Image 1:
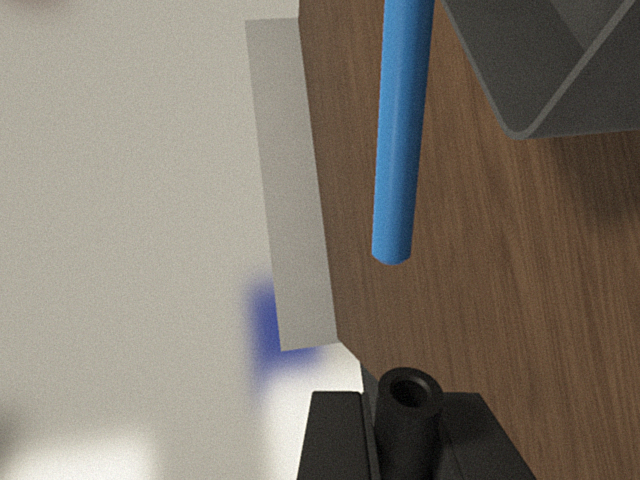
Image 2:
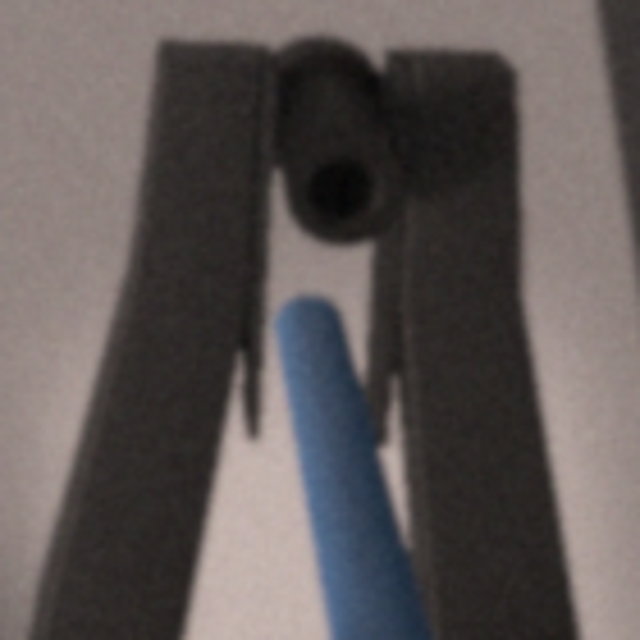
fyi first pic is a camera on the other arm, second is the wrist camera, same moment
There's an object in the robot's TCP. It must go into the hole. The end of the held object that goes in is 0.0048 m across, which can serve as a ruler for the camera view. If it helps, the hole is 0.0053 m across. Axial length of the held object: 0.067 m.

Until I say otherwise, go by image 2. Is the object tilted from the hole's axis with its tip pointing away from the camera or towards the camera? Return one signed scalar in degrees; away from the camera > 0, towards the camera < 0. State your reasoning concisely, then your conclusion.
If it were straight, the object would be seen about 27° from end-on
It's seen about 23° from end-on
Its rear end leans 27 - 23 = 4° towards the camera, so its tip points away from the camera
Final answer: 4
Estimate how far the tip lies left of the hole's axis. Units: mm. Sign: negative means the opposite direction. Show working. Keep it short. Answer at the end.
Tip at (308, 321), hole at (344, 192)
Gap along the axis ≈ 23.2 mm
Pushed straight in, it lands at (282, 194)
Its miss has a component of 61.4 px left
Scale that way ≈ 12.13 px/mm
Offset = 61.4 / 12.13 = 5.1 mm
Final answer: 5.1
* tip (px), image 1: (390, 259)
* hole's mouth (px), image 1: (410, 390)
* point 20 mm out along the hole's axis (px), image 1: (427, 280)
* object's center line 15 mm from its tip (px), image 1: (399, 136)
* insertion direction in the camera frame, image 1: [-0.01, 0.89, 0.45]
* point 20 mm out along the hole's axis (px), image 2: (376, 299)
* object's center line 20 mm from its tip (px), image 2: (338, 452)
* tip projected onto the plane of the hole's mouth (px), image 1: (377, 392)
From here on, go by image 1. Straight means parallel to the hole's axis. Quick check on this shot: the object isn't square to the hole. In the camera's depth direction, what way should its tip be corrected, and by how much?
Away from the camera, 4°
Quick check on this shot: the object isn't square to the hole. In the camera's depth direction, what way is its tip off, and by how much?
Toward the camera, 4°
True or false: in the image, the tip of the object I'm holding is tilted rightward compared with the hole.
True
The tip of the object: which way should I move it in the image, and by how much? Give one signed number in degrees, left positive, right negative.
2°
